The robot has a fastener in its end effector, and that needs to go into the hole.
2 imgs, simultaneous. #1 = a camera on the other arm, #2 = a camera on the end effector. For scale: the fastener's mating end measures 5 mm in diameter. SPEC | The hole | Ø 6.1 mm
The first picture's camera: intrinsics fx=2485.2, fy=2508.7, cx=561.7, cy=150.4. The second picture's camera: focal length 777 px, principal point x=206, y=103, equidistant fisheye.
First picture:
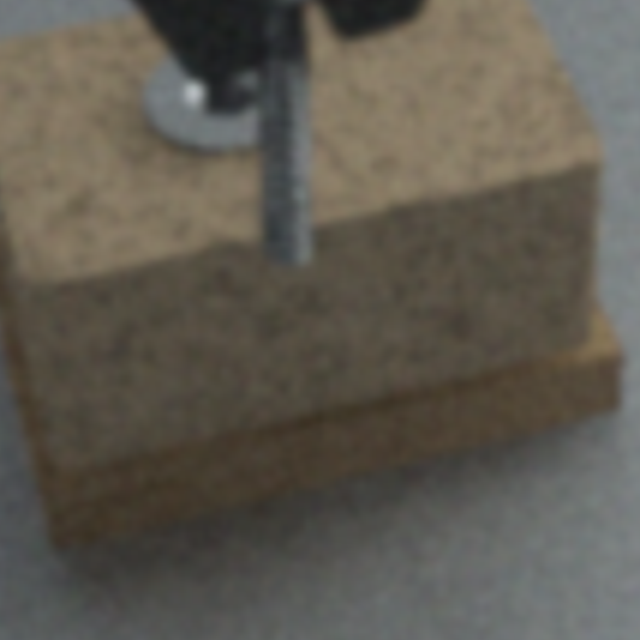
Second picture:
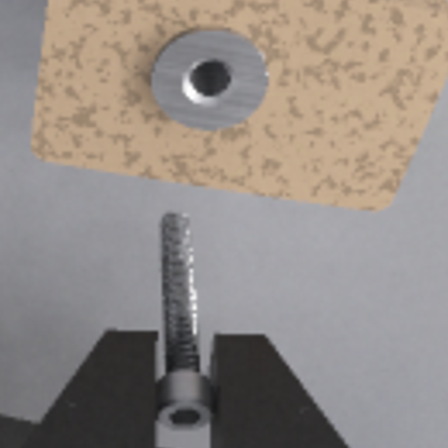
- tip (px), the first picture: x=287, y=250
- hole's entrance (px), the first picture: x=225, y=92
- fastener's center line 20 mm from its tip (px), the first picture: x=283, y=92
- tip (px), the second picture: x=174, y=221
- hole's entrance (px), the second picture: x=210, y=82
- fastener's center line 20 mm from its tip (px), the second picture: x=179, y=312
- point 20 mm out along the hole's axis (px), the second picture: x=215, y=165
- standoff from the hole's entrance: 1.4 mm
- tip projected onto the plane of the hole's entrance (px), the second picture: x=174, y=215
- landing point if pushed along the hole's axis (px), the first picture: x=287, y=261
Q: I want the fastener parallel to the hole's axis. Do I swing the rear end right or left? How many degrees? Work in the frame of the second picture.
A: 2 degrees left
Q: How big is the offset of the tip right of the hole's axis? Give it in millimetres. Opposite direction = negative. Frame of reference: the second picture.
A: -6.1
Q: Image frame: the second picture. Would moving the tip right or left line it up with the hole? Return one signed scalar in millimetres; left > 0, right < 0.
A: -6.1
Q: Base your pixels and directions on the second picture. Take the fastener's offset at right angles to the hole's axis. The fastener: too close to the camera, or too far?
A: Too far
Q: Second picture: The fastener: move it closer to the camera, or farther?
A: Closer
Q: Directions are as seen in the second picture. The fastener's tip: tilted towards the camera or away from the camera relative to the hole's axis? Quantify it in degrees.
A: 0 degrees
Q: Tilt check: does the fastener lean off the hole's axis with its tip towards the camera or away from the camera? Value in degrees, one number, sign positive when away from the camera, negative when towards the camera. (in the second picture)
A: 0
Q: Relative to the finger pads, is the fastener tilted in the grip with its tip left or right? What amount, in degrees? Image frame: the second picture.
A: 2 degrees left
